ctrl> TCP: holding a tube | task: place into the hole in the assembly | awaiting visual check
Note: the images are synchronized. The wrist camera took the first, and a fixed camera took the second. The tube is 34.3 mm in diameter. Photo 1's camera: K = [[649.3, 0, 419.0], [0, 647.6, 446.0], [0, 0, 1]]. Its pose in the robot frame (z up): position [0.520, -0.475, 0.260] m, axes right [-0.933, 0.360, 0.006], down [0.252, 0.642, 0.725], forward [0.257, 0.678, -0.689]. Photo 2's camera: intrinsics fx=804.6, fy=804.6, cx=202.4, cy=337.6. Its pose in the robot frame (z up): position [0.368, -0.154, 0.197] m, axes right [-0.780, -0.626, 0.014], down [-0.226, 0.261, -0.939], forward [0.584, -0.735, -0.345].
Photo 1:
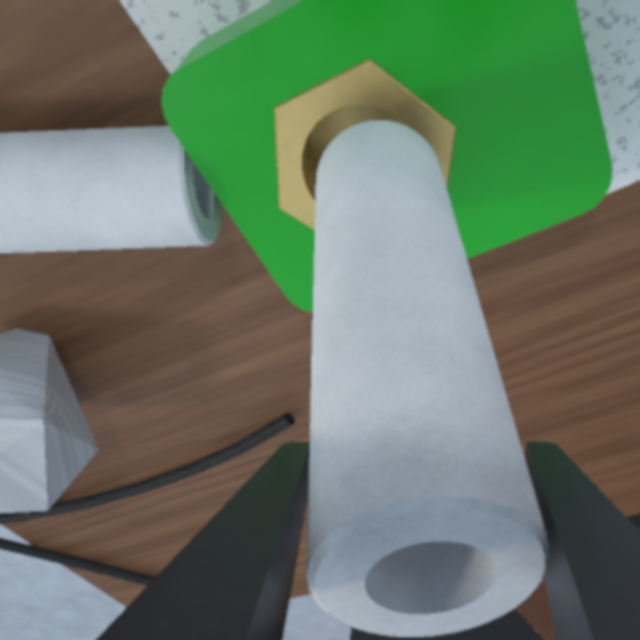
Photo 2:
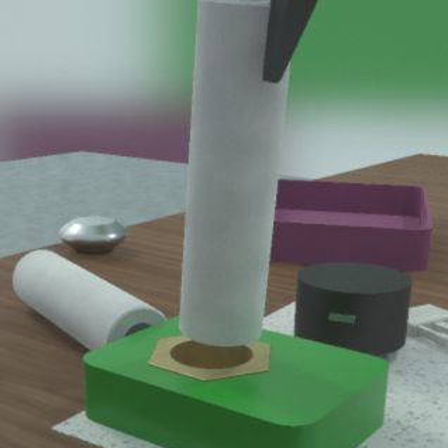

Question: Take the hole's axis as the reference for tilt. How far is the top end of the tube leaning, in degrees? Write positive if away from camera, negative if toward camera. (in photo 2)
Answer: -4°
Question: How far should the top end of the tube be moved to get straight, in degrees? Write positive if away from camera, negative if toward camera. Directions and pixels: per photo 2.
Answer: +4°
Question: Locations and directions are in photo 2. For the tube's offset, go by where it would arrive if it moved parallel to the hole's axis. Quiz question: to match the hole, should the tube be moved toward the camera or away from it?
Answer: Away from it
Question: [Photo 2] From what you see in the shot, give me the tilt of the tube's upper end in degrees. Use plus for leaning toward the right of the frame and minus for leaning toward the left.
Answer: 3°
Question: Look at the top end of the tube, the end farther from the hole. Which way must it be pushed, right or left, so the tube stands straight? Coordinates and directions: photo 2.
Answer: Left
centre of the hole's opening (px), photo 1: (363, 170)
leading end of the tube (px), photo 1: (379, 186)
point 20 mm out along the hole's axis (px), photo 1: (359, 202)
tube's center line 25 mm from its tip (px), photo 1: (385, 230)
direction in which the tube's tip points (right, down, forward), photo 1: [-0.10, -0.72, 0.69]
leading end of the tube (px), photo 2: (220, 328)
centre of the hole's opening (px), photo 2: (211, 353)
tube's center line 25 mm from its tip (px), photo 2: (225, 271)
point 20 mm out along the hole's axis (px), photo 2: (212, 308)
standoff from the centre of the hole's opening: 12 mm
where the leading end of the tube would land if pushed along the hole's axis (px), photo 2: (219, 356)
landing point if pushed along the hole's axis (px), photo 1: (381, 166)
